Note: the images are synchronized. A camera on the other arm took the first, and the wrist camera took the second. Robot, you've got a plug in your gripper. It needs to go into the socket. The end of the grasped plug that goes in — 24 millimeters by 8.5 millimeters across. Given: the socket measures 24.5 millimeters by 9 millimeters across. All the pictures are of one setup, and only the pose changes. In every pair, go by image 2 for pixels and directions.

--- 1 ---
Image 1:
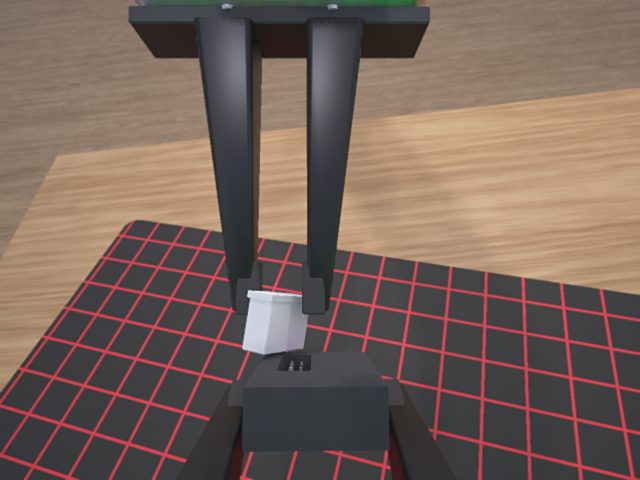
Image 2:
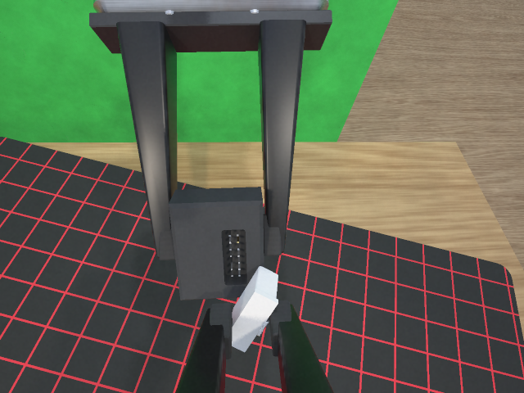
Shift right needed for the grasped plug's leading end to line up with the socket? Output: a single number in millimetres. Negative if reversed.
-7.8
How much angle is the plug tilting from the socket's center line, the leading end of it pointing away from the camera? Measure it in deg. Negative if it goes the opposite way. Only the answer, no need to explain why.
0
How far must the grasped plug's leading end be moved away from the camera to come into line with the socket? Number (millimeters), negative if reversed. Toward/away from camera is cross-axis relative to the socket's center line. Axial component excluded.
-14.9
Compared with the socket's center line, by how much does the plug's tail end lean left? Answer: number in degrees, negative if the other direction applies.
9
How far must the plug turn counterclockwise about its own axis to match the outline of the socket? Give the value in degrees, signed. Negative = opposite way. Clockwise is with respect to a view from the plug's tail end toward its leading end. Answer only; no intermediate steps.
28
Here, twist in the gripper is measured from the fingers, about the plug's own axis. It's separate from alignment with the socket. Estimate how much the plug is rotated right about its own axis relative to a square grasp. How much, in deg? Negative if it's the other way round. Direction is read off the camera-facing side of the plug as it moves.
28
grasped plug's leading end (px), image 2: x=255, y=292
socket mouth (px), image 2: x=234, y=258
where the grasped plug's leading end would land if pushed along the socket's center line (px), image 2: x=255, y=289

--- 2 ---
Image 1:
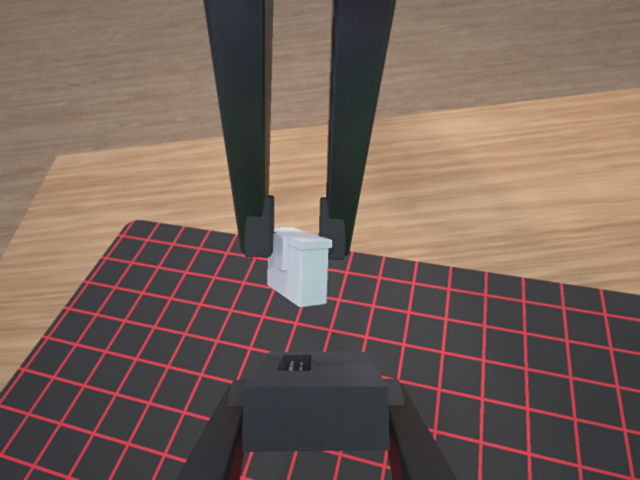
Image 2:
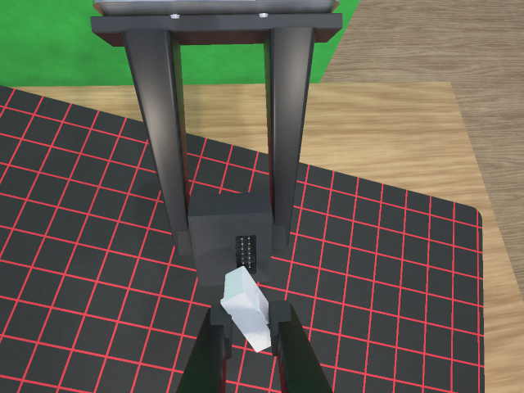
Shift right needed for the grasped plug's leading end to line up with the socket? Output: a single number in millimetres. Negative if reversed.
-0.2
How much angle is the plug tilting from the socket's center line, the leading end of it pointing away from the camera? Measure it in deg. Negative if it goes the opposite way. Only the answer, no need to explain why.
15
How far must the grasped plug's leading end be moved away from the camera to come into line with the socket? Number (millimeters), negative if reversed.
-0.1
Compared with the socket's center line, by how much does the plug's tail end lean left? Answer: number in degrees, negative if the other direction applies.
2
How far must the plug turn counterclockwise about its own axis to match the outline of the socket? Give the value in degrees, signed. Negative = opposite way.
-28
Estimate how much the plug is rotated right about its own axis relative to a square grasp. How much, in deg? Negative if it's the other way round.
-28
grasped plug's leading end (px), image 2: x=249, y=291
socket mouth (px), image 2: x=246, y=256
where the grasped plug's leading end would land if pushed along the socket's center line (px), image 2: x=246, y=256

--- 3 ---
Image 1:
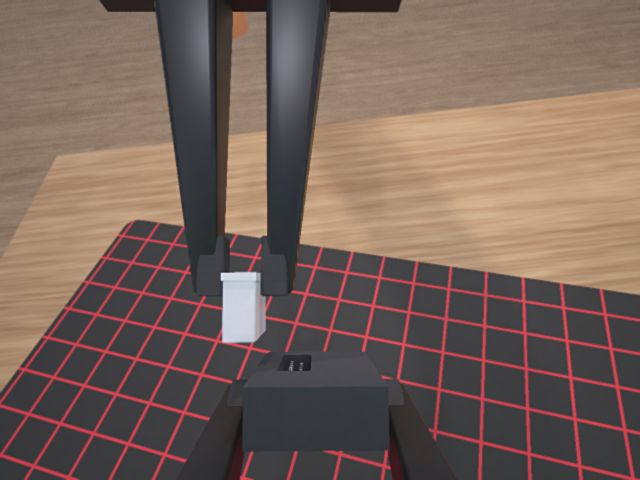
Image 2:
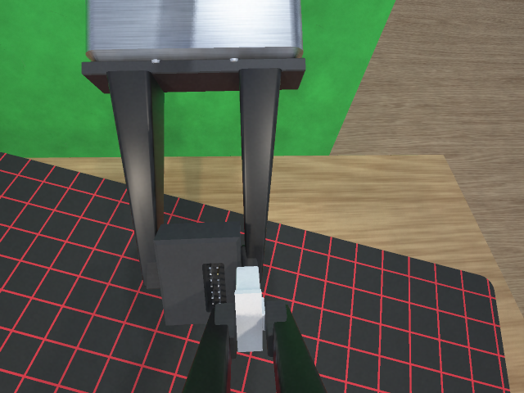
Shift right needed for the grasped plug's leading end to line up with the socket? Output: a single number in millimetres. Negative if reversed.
-13.6
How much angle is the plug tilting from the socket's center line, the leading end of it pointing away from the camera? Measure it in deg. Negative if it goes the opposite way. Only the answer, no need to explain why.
0
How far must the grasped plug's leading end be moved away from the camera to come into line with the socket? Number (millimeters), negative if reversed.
4.3
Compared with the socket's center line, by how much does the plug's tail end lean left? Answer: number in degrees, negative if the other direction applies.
0
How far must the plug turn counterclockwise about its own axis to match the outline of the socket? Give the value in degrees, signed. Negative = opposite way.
0
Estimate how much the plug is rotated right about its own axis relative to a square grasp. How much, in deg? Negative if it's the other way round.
0
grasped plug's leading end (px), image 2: x=248, y=292
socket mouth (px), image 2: x=214, y=288
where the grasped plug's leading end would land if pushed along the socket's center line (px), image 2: x=248, y=280
